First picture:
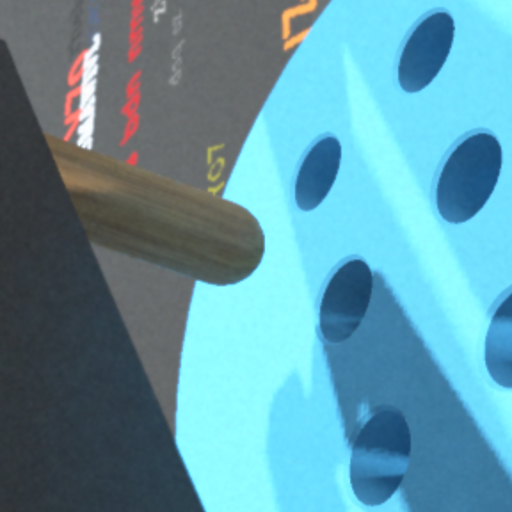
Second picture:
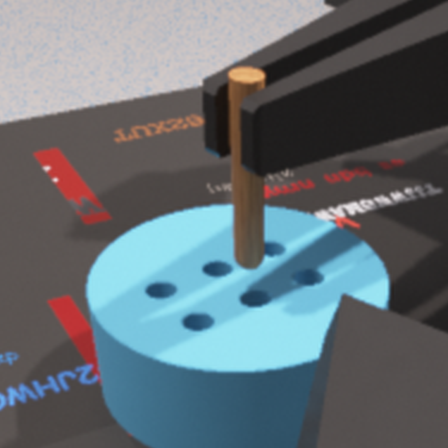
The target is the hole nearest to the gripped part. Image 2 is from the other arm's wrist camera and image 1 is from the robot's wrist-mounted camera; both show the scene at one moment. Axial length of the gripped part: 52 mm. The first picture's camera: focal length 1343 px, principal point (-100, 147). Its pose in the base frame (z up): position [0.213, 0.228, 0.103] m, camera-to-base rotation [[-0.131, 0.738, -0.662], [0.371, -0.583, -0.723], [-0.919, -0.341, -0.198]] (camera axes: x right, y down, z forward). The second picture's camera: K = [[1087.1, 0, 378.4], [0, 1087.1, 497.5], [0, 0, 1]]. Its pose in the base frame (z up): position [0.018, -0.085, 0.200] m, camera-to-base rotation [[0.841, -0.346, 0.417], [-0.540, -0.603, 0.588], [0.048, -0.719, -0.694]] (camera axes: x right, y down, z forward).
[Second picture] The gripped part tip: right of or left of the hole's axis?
Left
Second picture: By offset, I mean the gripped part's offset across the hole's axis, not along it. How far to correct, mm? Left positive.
-1 mm
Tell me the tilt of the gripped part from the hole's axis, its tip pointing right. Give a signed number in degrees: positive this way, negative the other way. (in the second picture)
-1
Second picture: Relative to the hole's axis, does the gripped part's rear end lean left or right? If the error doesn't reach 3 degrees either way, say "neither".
neither
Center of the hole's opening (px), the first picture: (341, 299)
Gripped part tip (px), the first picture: (257, 255)
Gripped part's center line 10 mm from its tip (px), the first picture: (166, 223)
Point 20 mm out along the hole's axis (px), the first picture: (161, 232)
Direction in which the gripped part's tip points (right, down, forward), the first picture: [0.92, 0.32, 0.22]
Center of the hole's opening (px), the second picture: (255, 297)
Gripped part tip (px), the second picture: (249, 268)
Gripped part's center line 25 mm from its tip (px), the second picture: (248, 180)
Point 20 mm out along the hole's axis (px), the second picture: (252, 232)
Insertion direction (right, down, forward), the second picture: [-0.05, 0.72, 0.69]
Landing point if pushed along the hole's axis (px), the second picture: (250, 298)
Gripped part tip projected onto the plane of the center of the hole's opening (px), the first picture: (342, 287)
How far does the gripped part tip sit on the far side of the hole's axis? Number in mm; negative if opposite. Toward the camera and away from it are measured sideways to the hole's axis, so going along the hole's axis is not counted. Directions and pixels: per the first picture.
1
